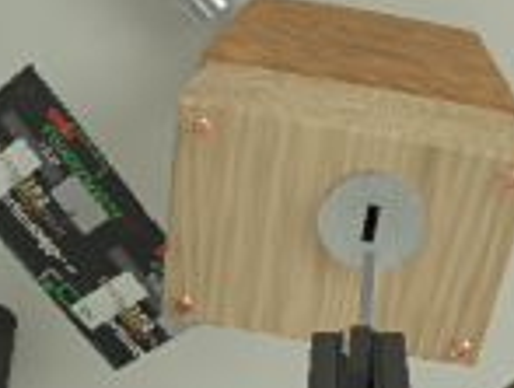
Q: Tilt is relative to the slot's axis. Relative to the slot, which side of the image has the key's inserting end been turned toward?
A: Right
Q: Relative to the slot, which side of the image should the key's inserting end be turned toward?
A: Left
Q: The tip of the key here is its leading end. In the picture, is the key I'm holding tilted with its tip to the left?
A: No
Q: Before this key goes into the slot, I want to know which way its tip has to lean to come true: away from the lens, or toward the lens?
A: Away from the lens
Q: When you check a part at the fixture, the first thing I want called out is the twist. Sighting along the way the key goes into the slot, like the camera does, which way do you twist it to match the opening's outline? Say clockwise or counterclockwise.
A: clockwise
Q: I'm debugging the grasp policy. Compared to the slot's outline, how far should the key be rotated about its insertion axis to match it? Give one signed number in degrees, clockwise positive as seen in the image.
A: 11.0°
